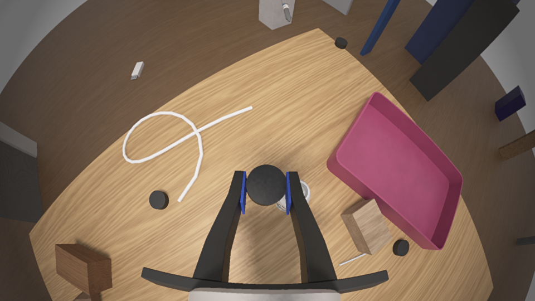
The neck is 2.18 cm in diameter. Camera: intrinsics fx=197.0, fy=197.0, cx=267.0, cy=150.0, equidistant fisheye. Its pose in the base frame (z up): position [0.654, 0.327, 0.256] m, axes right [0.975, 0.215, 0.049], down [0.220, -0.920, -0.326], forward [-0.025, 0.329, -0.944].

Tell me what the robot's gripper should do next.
Tilt the gripped lid's back end 2° to the left, pivoting on its leading end. Shift the gripped lid 33.5 mm to the right and 2.8 mm toward the top of the picture. Then guide it straight on.
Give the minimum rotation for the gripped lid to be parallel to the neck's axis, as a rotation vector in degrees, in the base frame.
[1, -2, 0]
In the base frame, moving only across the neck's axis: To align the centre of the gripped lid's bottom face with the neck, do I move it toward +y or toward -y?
+y
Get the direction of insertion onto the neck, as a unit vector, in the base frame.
[0.00, 0.00, -1.00]
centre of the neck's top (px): (298, 191)
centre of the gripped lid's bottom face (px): (265, 187)
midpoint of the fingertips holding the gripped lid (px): (266, 178)
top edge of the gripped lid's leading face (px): (265, 169)
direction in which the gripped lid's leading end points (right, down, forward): [-0.09, 0.33, 0.94]
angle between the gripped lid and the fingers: 61°
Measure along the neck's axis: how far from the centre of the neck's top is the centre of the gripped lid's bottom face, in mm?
Hard to tell from nearly end-on: about 44 to 64 mm. A look from the side would help.
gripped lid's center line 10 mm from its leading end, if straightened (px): (265, 185)
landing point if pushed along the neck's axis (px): (263, 194)
